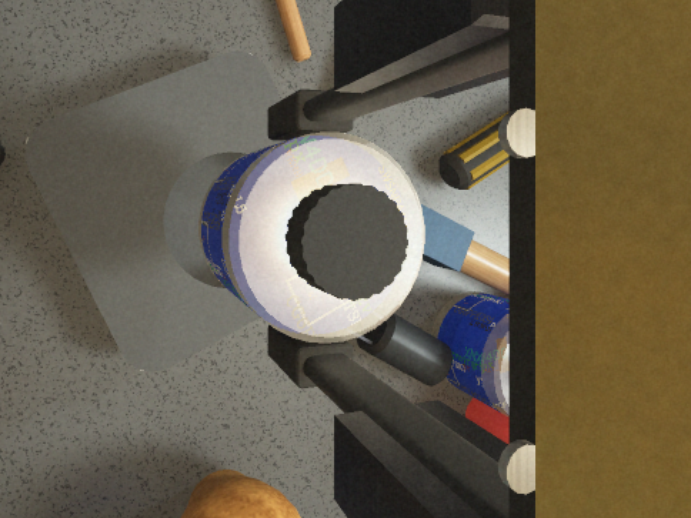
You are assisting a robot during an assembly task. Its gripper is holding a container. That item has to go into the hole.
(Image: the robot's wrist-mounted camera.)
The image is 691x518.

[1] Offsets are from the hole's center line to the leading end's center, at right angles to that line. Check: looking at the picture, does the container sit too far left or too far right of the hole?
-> Too far right
